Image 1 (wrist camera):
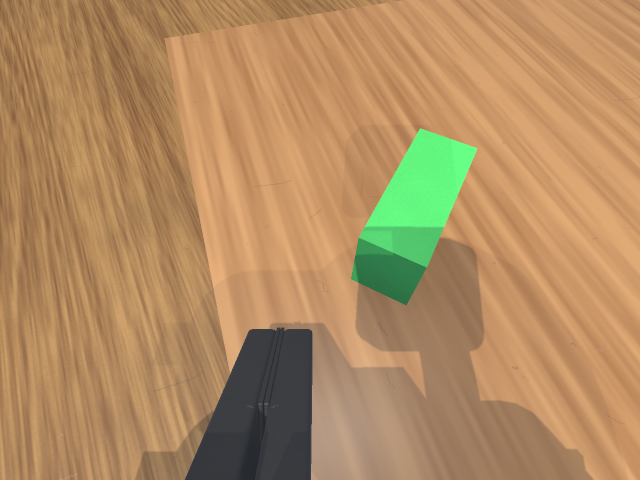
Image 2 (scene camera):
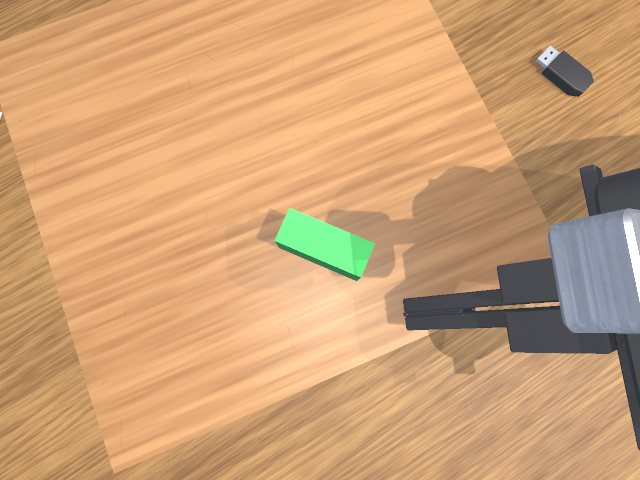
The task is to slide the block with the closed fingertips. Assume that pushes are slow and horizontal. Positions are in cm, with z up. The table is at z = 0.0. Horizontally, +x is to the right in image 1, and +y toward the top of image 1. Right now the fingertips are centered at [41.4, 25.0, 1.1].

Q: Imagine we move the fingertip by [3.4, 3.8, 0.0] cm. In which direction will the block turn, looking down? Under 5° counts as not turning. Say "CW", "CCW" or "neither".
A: neither
